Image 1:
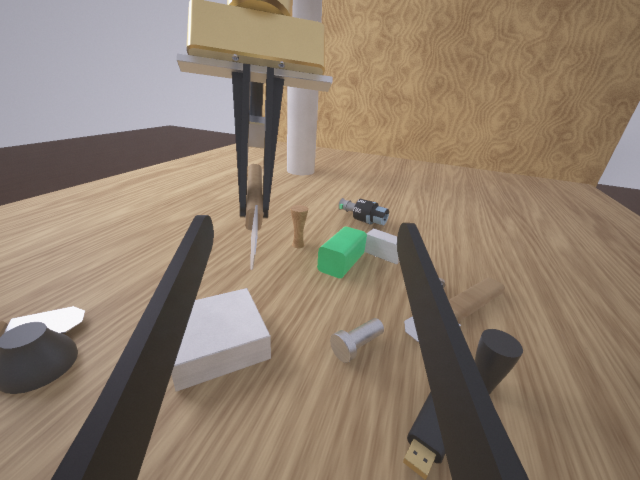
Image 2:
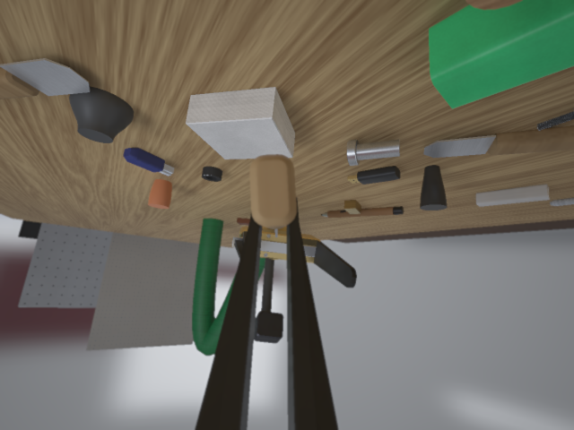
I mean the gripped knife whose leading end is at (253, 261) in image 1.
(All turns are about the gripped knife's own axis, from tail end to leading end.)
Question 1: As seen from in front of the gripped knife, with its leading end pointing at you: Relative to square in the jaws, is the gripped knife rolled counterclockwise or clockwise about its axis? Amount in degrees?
5 degrees clockwise

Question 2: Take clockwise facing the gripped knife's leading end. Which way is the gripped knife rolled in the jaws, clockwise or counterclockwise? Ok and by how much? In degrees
5 degrees clockwise

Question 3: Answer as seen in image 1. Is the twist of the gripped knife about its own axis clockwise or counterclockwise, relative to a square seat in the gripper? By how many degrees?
5 degrees clockwise
